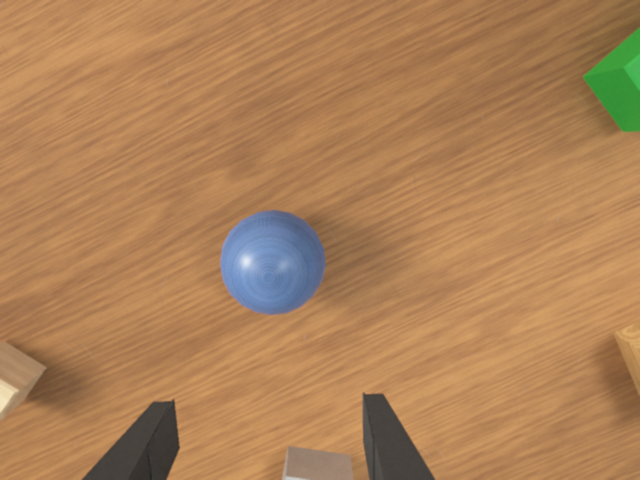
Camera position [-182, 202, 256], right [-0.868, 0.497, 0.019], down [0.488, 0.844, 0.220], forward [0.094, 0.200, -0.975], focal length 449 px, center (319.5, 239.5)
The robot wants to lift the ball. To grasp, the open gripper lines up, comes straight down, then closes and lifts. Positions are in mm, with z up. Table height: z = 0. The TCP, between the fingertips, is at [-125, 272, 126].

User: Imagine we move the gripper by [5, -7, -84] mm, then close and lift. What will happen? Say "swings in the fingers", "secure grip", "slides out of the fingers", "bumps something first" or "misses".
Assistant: slides out of the fingers

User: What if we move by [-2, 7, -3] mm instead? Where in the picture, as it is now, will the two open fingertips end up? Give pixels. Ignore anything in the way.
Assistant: [195, 431] and [375, 425]

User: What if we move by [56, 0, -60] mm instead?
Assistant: [114, 398] and [243, 393]

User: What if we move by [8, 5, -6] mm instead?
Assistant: [170, 434] and [346, 427]

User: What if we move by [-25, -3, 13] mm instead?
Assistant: [230, 405] and [437, 398]
